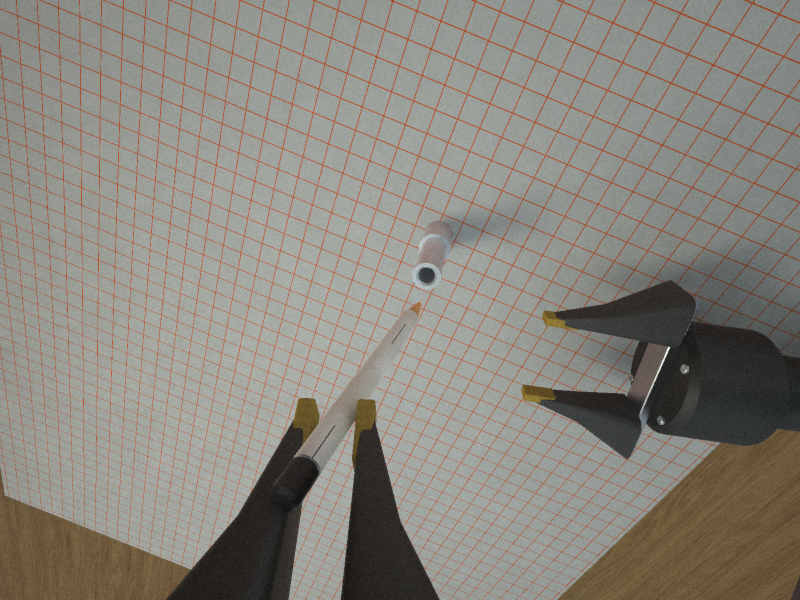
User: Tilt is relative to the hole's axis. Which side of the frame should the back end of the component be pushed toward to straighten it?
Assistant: Right

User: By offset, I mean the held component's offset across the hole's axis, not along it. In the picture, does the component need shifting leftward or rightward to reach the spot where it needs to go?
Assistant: It needs shifting leftward.

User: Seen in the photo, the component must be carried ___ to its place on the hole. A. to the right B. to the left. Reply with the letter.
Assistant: B

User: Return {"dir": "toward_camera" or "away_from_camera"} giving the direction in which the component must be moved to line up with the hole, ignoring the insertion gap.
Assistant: {"dir": "away_from_camera"}

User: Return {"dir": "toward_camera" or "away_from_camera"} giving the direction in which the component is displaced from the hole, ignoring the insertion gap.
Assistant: {"dir": "toward_camera"}
